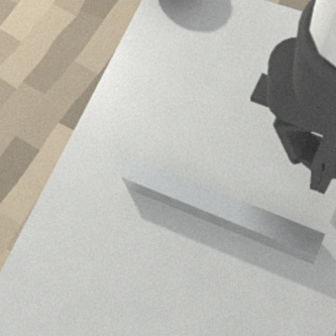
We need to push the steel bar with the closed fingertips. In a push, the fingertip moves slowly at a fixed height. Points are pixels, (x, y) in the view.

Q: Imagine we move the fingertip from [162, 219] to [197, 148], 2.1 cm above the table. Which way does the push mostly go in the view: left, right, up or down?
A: up

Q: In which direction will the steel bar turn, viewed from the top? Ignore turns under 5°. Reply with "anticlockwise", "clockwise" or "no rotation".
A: clockwise
